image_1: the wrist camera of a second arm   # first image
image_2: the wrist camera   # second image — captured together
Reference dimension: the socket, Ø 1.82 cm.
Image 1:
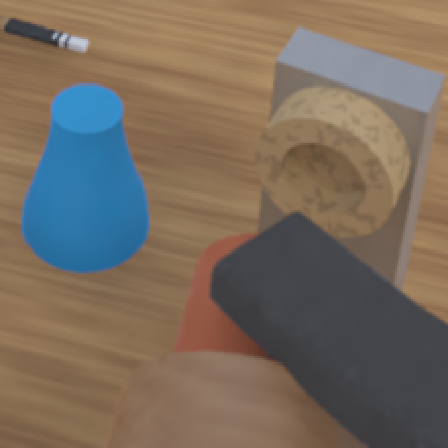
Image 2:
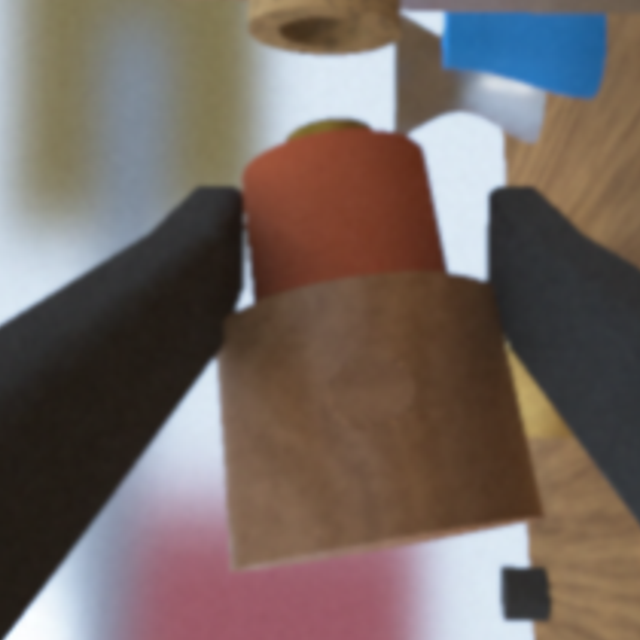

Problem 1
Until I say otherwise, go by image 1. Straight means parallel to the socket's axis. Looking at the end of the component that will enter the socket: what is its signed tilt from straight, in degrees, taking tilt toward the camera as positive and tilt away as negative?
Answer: 6.1°
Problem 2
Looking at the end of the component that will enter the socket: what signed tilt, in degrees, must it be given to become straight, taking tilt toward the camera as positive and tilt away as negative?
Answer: -6.1°
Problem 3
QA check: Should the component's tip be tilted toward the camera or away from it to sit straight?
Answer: The tip should be tilted 6.1° away from the camera.
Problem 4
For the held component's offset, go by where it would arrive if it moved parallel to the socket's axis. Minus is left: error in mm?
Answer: 2.1 mm
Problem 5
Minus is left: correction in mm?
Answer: -2.1 mm
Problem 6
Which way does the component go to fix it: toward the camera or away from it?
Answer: Toward the camera, 1.0 mm.
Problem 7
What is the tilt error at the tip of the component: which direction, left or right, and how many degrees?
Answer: Left, 14.6°
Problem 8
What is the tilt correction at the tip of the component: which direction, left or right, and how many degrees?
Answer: Right, 14.6°
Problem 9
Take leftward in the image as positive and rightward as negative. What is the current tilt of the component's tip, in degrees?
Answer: 14.6°
